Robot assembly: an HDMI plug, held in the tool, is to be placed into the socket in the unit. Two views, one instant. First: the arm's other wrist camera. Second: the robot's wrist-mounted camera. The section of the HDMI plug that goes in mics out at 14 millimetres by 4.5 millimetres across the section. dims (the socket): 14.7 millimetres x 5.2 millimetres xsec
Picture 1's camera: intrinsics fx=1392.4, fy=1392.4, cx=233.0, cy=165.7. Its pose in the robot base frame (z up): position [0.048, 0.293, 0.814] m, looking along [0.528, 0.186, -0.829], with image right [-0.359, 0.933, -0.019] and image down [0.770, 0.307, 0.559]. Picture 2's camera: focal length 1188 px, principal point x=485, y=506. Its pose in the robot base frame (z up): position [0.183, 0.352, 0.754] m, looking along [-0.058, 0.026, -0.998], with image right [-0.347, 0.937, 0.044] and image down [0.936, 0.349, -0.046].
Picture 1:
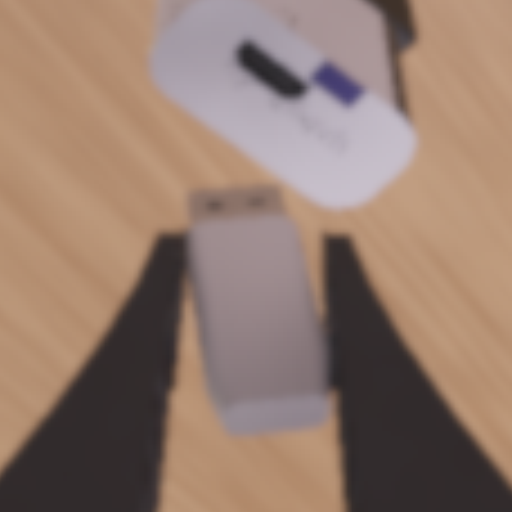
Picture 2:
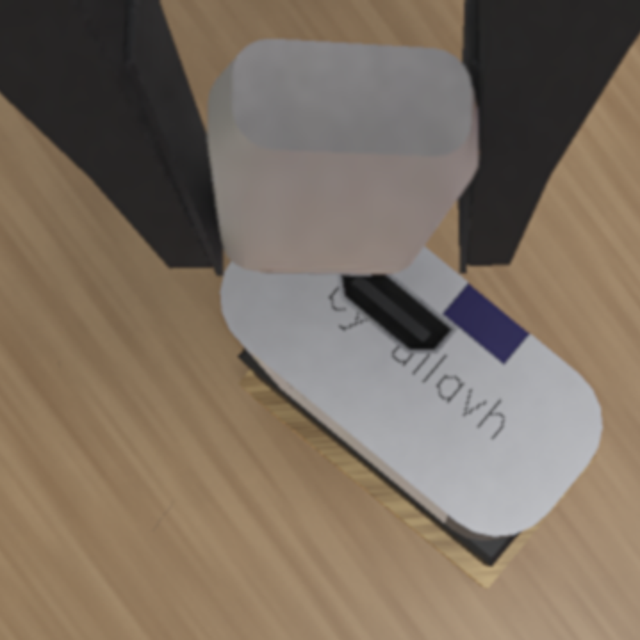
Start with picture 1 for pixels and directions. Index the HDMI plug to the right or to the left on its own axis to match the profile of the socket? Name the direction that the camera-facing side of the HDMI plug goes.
Right
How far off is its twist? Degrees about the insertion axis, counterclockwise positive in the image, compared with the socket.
+41
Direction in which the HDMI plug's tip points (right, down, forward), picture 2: [-0.19, -0.02, 0.98]
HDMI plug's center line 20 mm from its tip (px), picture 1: x=251, y=289
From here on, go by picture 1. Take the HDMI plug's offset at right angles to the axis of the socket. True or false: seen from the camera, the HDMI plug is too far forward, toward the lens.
False
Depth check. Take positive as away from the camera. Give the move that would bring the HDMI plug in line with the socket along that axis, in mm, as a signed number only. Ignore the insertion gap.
-2.0
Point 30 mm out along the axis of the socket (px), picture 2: x=379, y=238
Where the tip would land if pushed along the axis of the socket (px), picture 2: x=343, y=323
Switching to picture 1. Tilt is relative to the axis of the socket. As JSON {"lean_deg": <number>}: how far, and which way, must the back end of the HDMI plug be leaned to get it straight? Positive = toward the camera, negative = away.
{"lean_deg": 4}
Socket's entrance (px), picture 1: x=270, y=72
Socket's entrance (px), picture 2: x=390, y=306
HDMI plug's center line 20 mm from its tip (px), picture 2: x=329, y=197
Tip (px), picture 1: x=232, y=197
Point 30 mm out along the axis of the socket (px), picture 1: x=270, y=174
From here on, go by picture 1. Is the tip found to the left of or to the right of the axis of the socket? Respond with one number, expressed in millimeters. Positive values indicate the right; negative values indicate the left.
-5.6
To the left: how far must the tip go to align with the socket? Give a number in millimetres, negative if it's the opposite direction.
-5.6
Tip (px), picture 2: x=315, y=250
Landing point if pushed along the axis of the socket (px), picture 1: x=236, y=82
